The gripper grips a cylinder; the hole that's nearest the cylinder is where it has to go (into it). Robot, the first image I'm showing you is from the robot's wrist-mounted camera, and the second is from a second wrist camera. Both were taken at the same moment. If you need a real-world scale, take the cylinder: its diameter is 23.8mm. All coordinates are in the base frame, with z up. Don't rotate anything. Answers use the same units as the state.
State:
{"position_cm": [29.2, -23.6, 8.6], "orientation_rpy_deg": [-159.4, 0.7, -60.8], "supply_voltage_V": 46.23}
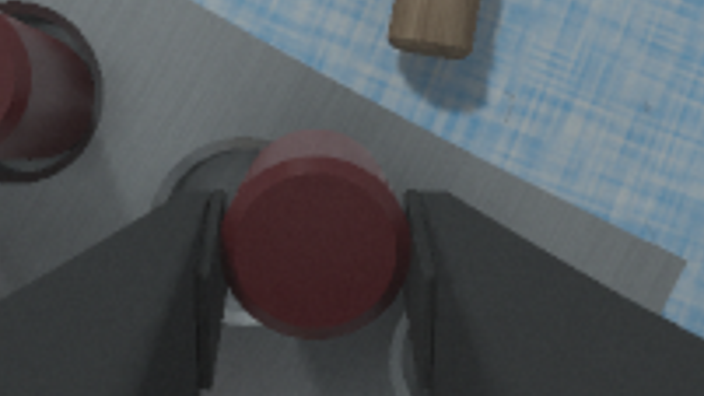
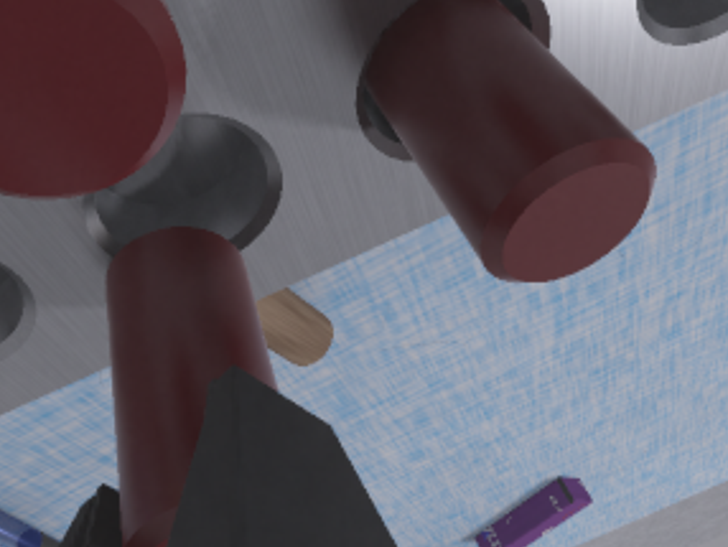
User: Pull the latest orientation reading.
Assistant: [-159.4, 0.7, -60.8]
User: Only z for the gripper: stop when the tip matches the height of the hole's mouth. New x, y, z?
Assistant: [29.2, -23.6, 8.3]
